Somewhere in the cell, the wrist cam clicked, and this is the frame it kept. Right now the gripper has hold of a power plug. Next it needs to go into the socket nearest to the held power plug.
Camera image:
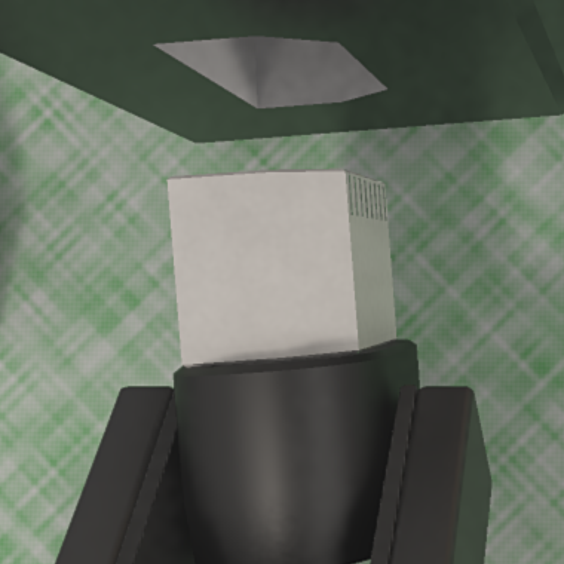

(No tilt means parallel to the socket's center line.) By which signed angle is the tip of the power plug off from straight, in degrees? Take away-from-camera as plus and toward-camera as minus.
-5°
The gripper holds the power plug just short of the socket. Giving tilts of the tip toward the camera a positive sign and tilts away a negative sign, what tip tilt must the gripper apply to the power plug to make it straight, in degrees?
-5°
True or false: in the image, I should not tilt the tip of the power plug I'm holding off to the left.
True
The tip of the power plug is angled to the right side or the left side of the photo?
It is angled to the left side.
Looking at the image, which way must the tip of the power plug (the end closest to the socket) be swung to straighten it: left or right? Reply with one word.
right
